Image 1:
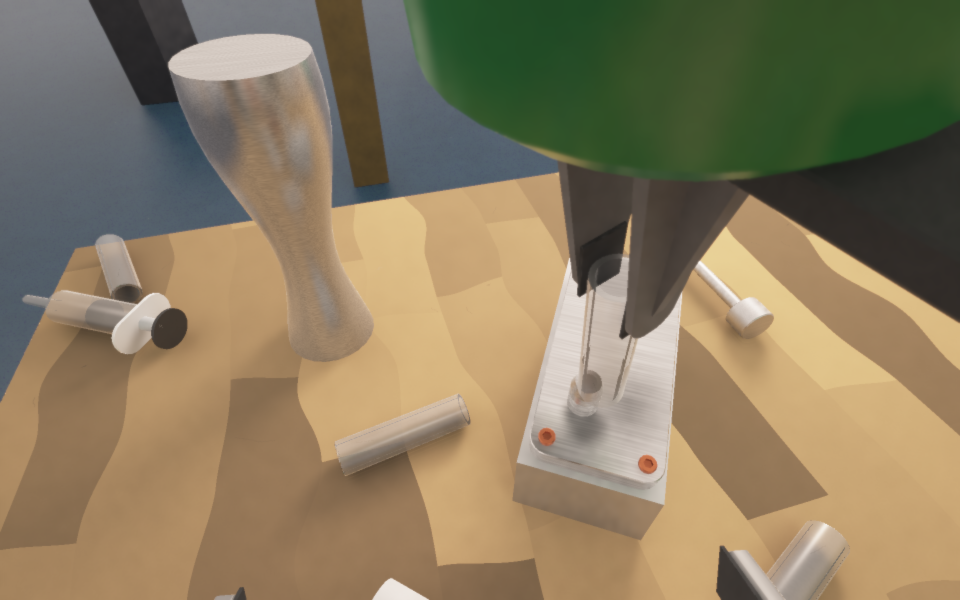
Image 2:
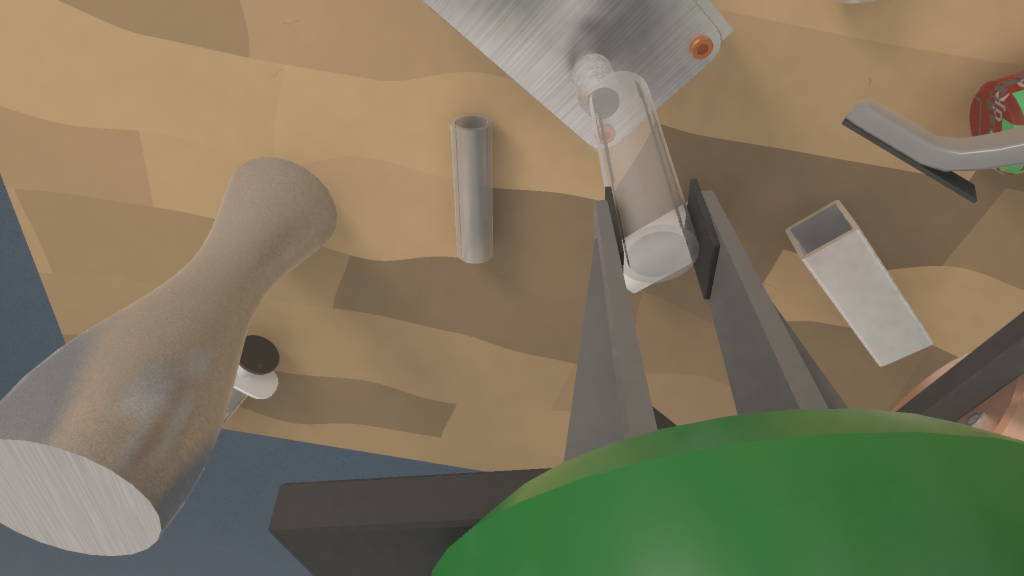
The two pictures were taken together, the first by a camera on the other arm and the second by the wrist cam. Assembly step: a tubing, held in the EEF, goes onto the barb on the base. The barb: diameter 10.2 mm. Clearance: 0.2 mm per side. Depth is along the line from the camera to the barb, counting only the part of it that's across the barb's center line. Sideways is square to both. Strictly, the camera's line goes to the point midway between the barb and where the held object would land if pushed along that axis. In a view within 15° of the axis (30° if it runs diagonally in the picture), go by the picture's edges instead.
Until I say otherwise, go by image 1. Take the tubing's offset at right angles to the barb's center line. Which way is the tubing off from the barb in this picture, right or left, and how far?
Right, 3.7 mm
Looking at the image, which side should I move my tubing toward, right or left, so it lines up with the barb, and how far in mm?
Left, 3.7 mm
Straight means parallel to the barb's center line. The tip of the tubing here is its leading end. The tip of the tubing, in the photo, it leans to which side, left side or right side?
right
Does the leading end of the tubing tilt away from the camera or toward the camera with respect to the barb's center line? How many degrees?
0°
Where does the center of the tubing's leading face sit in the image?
[600, 387]
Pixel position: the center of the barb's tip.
[588, 381]
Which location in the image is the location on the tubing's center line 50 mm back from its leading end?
[619, 282]
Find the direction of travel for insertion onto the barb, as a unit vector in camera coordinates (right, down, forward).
[0.06, 0.57, 0.82]
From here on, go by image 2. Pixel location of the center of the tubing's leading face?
[619, 98]
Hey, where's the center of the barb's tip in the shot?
[602, 103]
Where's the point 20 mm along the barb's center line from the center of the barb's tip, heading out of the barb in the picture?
[618, 150]
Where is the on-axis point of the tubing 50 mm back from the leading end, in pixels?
[656, 247]
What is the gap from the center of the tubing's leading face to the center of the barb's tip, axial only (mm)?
1.0 mm
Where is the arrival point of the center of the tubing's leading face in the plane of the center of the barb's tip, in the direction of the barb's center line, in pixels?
[618, 96]
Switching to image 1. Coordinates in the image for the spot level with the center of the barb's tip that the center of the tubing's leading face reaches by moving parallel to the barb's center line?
[599, 388]
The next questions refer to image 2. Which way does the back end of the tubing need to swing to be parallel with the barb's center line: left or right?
right
